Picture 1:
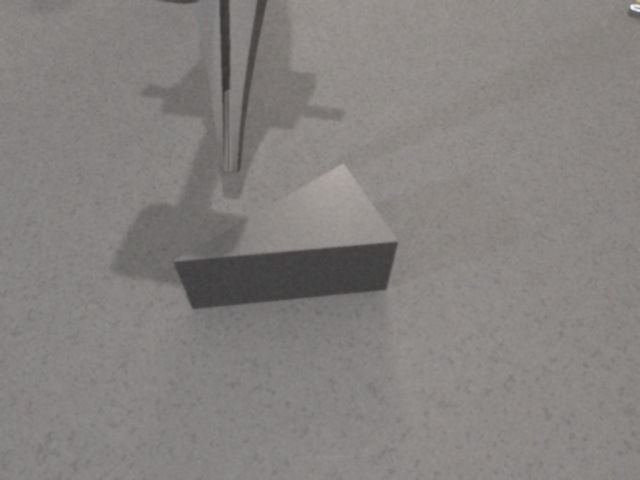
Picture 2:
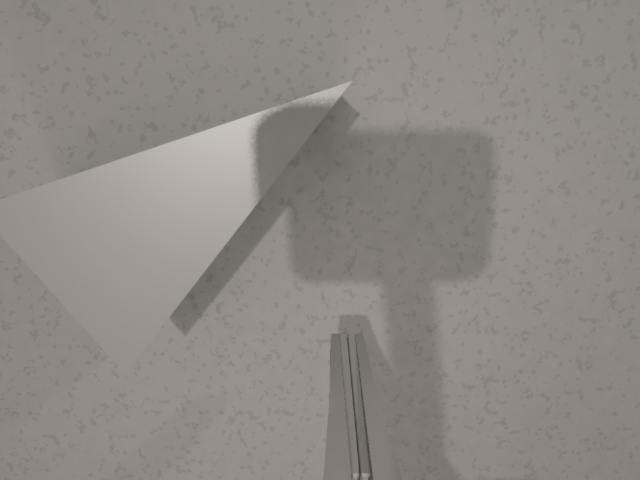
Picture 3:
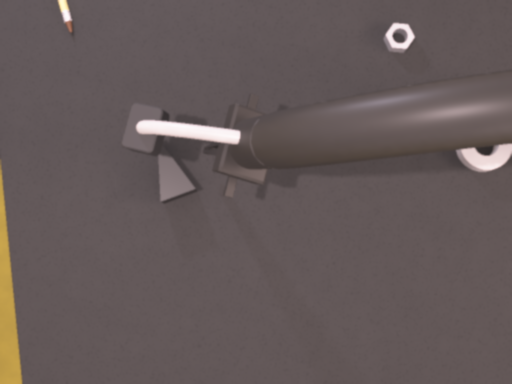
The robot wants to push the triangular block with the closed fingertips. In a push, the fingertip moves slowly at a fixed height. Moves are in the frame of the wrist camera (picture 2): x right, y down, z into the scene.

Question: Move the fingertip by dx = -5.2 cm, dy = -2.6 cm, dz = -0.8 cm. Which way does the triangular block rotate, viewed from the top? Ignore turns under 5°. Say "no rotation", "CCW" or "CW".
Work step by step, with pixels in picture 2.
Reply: The push goes from [346, 338] to [122, 235].
In picture 2, it goes mostly left.
The center of mass is at [170, 213]. Projected to the push's height, it's at [164, 217].
The push's line passes below the center of mass.
Pushing left, below the center of mass, turns it clockwise.
Answer: CW
